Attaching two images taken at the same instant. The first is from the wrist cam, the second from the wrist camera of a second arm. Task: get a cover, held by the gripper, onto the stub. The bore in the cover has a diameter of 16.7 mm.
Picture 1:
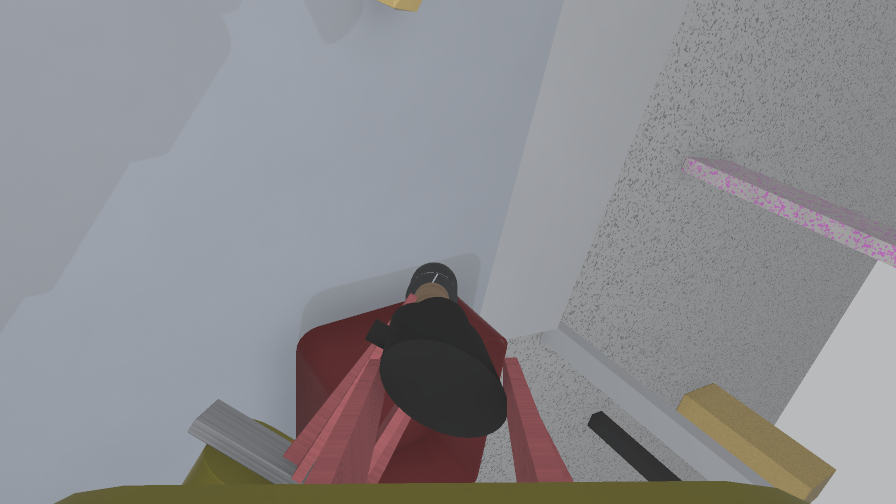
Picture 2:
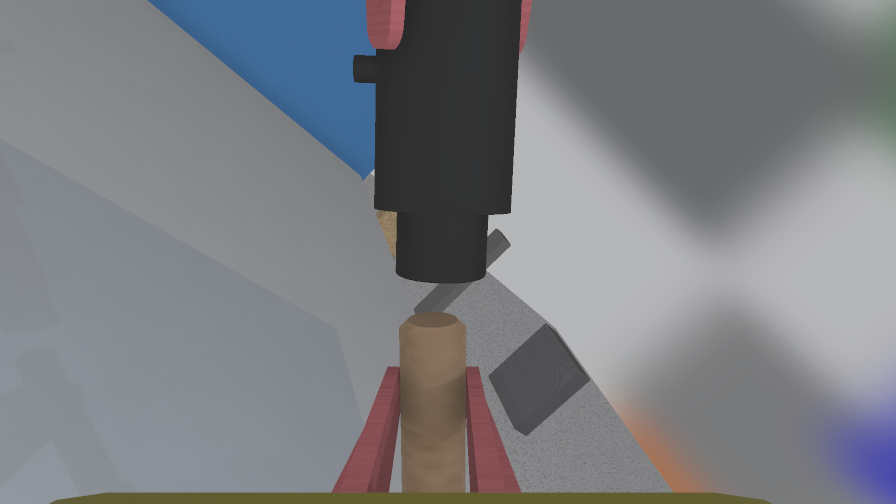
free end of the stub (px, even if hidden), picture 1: (426, 330)
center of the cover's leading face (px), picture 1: (437, 328)
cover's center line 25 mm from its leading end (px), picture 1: (439, 347)
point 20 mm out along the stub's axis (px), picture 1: (423, 345)
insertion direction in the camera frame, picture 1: [0.00, -0.11, 0.99]
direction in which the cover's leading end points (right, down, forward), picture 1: [-0.05, -0.09, 0.99]
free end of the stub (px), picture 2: (432, 319)
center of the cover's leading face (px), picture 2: (440, 273)
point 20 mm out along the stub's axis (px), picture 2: (432, 233)
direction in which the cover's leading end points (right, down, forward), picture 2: [-0.03, 0.99, 0.17]
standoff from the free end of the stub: 9.6 mm
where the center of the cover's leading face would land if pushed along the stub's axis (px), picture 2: (440, 313)
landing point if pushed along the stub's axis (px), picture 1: (437, 321)
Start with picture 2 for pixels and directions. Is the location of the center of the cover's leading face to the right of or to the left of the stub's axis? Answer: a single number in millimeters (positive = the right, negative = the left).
1.9
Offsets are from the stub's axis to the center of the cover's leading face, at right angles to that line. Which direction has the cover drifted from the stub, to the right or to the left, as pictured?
It has drifted to the right.
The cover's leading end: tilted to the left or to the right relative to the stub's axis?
left
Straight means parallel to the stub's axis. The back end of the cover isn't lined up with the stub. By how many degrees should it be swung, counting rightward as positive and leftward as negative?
-2°
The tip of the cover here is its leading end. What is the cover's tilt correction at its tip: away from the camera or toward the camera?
The tip needs 2° away from the camera.
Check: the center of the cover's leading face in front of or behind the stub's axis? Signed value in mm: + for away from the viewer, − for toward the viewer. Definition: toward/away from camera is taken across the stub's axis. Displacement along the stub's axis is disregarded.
4.5
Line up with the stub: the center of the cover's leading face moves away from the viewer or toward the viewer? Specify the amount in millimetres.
4.5 mm toward
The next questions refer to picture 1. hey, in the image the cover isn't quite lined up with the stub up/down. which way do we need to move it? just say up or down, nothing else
down
